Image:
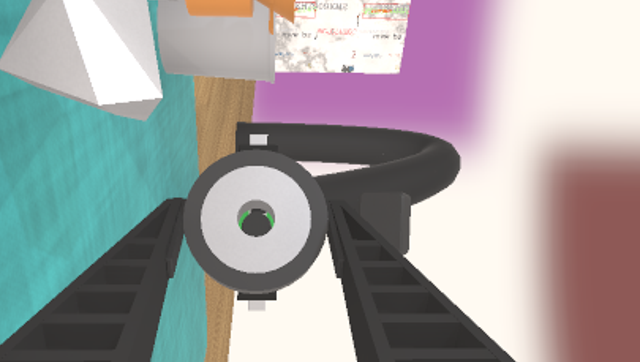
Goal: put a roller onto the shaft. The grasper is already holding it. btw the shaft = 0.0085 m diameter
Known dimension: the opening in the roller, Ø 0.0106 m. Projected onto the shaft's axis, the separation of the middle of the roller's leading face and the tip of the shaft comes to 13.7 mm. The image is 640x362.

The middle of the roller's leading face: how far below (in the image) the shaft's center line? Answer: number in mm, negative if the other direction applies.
+0.8
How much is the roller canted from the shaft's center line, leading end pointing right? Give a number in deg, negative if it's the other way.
0
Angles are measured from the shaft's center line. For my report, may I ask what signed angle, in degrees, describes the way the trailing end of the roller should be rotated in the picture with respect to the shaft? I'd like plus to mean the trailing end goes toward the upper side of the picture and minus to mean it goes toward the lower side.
-10°
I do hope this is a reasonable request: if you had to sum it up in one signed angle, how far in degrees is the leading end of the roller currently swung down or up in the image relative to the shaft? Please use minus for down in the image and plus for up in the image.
-10°
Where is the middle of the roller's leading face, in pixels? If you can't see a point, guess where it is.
(256, 225)
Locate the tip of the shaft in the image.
(256, 224)
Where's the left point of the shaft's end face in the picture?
(243, 224)
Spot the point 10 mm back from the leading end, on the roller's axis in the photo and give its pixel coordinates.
(256, 218)
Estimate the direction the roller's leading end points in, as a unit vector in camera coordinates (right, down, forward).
[-0.05, 0.23, 0.97]
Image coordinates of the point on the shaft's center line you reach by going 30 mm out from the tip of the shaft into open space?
(256, 220)
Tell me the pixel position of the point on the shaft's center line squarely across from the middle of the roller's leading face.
(256, 223)
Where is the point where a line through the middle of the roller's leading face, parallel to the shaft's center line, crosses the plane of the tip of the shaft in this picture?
(256, 227)
